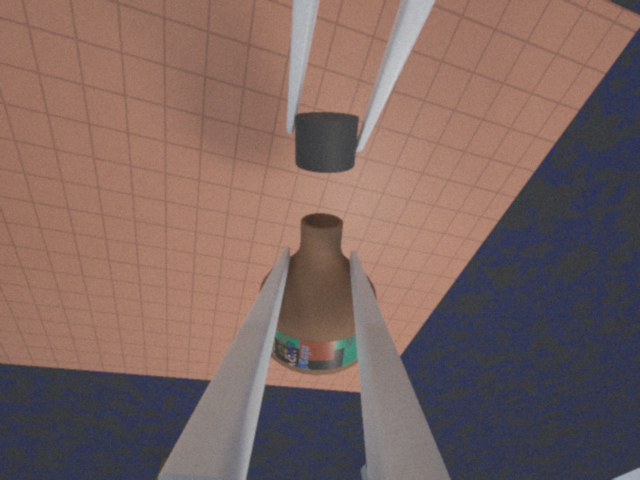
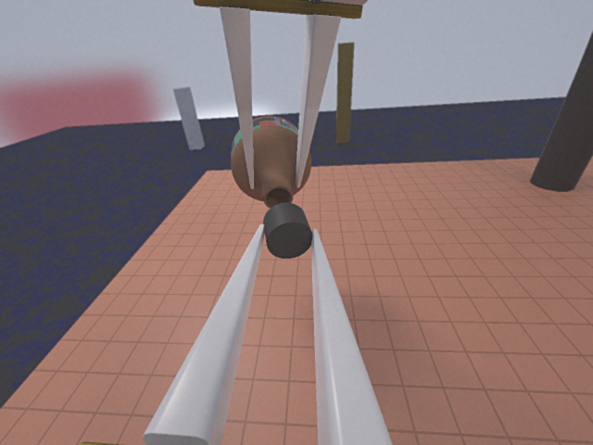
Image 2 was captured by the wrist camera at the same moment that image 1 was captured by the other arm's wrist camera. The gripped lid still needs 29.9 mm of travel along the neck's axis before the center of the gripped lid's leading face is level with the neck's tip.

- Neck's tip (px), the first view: (322, 220)

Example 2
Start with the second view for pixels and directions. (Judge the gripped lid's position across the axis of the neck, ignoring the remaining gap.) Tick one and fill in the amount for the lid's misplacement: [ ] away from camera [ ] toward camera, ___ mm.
Toward camera, 3 mm

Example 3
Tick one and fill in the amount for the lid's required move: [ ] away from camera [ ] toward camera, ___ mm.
Away from camera, 3 mm

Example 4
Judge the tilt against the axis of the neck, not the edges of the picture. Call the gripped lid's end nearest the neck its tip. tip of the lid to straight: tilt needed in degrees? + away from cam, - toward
-4°

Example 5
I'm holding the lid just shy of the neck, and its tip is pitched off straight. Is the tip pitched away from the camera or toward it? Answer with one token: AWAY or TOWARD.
AWAY

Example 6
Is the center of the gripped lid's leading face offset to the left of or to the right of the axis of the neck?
Right
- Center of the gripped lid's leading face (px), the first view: (324, 164)

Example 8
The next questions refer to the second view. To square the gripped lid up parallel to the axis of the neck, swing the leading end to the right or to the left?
Right

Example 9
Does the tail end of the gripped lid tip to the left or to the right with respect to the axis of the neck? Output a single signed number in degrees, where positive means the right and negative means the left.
2
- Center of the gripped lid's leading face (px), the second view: (284, 220)
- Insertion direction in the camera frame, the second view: [-0.15, -0.64, 0.76]
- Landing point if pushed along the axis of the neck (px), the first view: (321, 223)
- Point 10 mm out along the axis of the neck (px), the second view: (280, 206)
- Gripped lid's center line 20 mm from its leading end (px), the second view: (289, 240)
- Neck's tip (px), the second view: (278, 198)
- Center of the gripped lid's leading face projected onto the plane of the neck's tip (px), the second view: (278, 194)
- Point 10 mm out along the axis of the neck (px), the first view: (323, 202)
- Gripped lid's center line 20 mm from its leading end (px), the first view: (326, 117)
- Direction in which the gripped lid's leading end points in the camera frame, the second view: [-0.17, -0.58, 0.80]
